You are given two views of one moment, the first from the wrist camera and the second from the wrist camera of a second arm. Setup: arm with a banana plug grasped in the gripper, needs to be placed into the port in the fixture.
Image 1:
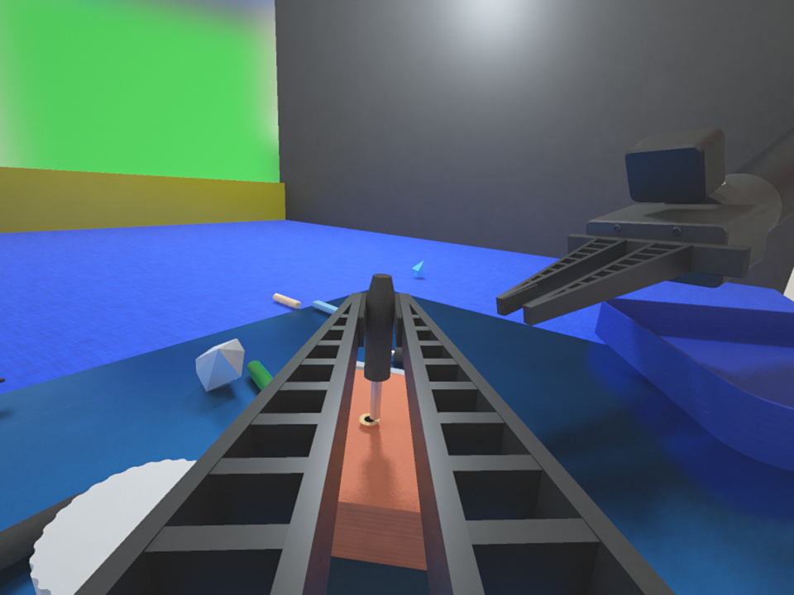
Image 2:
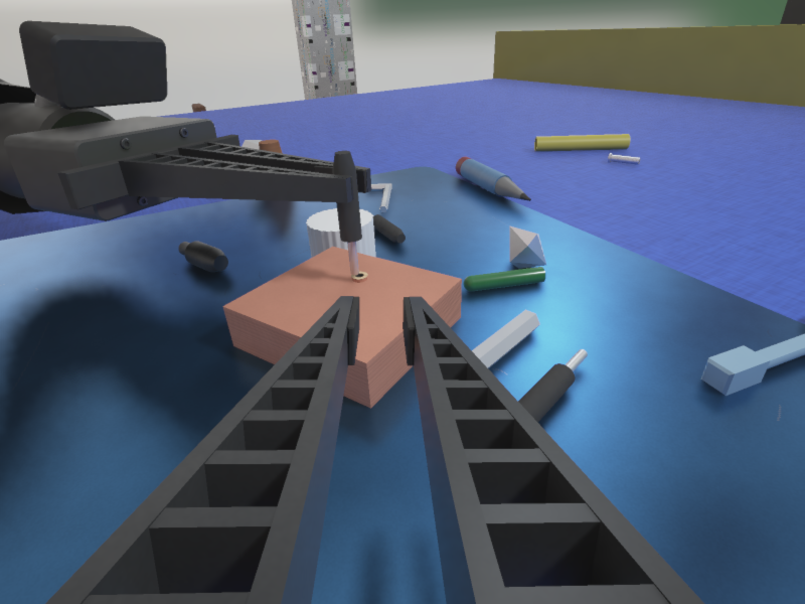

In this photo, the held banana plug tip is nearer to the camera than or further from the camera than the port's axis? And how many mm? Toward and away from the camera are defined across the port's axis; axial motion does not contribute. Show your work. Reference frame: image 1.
Image 1: leading end at (374, 418), port at (369, 419)
Image 2: leading end at (355, 274), port at (359, 275)
Let g be the gap along the axis, d the offset away from image 1's camera, and s the offset to the right in image 1
s ≈ 2.0 mm
In image 1 it looks 0.5 mm out along the axis: 0.82 g + 0.58 d = 0.5
In image 2 it looks 0.8 mm out along the axis: 0.89 g - 0.24 d - 0.38 s = 0.8
Solving: g = 1.4 mm, d = -1.2 mm
=> Nearer, 1.2 mm
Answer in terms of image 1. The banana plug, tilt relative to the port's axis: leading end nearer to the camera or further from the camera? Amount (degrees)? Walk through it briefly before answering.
If it were straight, the banana plug would be seen about 55° from end-on
It's seen about 55° from end-on
Its tail end leans 55 - 55 = 0°
=> 0 deg
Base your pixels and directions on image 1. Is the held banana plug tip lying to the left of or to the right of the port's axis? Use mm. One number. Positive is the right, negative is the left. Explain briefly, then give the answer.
Leading end at (374, 418), port at (369, 419)
Gap along the axis ≈ 1.4 mm
Pushed straight in, it lands at (374, 421)
Its miss has a component of 5.2 px to the right
Scale that way ≈ 2.64 px/mm
Offset = 5.2 / 2.64 = 2.0 mm
=> +2.0
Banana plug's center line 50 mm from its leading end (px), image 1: (381, 290)
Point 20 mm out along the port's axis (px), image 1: (371, 372)
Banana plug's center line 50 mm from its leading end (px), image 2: (343, 165)
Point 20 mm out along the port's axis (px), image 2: (355, 235)
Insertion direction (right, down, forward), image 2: [0.04, 0.86, 0.51]
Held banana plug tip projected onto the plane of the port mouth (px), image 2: (355, 276)
